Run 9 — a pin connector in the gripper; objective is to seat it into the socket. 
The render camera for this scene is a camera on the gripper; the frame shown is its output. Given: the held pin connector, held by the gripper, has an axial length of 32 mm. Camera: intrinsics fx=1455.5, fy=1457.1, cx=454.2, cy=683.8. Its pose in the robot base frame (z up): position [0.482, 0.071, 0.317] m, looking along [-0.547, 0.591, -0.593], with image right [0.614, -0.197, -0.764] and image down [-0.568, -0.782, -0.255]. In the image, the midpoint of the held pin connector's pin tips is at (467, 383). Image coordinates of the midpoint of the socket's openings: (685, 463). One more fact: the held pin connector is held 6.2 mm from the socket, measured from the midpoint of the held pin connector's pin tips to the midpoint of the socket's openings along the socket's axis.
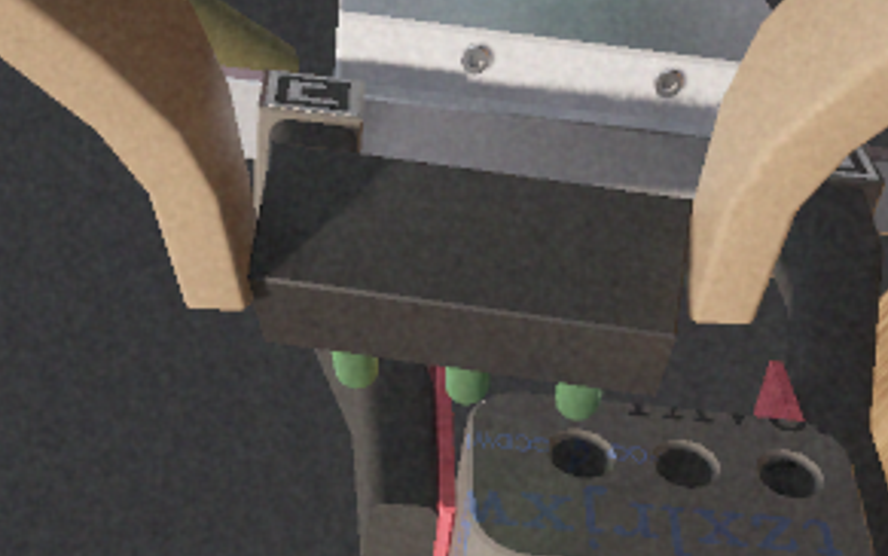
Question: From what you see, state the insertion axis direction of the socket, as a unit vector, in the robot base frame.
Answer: [-0.86, 0.00, -0.52]
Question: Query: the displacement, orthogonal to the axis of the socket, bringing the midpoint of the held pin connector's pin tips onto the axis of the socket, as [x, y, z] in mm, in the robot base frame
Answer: [12.7, -7.2, -21.1]
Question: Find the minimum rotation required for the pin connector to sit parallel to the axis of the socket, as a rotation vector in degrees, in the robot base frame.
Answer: [-13, 12, 22]
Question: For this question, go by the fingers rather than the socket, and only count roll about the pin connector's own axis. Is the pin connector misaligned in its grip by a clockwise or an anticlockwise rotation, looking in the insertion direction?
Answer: Clockwise
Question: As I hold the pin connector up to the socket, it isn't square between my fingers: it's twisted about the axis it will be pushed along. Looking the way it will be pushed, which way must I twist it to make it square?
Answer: Counterclockwise
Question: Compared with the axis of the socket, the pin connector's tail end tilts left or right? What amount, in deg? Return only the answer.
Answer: 0°
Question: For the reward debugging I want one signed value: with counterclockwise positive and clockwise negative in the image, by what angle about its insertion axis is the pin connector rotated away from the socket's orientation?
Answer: -7°
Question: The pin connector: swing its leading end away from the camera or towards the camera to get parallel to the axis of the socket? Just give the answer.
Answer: Towards
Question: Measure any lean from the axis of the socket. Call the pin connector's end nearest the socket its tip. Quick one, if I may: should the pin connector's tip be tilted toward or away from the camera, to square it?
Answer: Toward
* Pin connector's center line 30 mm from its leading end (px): (470, 250)
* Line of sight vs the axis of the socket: 50°
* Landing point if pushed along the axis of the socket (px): (459, 427)
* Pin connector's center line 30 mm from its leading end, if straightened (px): (512, 128)
